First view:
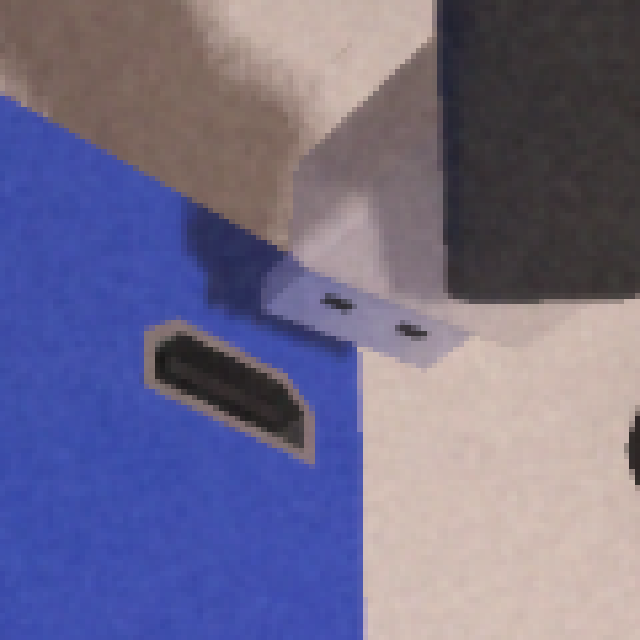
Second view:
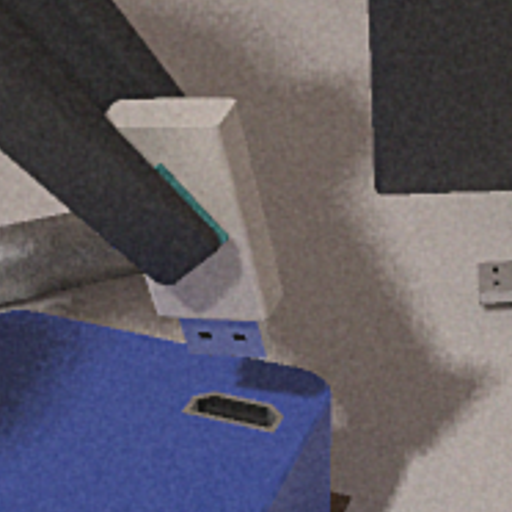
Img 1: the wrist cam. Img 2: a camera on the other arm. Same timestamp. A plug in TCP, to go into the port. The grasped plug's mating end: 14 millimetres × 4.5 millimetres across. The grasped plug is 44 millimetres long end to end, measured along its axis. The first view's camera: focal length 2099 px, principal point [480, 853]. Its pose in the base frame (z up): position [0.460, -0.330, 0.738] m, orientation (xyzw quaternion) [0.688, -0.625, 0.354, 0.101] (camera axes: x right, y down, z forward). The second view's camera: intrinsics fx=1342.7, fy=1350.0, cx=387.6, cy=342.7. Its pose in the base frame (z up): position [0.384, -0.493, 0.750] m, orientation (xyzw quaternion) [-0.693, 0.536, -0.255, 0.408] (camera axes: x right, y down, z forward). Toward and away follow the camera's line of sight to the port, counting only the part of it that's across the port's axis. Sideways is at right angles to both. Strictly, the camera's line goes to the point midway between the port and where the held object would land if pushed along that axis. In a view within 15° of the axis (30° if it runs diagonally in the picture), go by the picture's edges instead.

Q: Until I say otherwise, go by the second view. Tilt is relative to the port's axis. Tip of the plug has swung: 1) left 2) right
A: 2
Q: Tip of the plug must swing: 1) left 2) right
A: 1
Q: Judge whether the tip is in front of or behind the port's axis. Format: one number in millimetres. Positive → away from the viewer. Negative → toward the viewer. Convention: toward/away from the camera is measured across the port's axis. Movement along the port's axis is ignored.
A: -0.2
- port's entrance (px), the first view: [231, 386]
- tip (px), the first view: [344, 314]
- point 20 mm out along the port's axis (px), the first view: [409, 268]
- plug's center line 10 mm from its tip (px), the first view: [420, 254]
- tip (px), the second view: [233, 348]
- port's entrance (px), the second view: [235, 410]
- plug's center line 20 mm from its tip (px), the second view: [204, 248]
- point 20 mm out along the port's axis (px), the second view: [232, 312]
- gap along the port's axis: 13.0 mm
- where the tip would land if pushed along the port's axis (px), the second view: [235, 411]
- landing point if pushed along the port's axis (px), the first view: [232, 389]
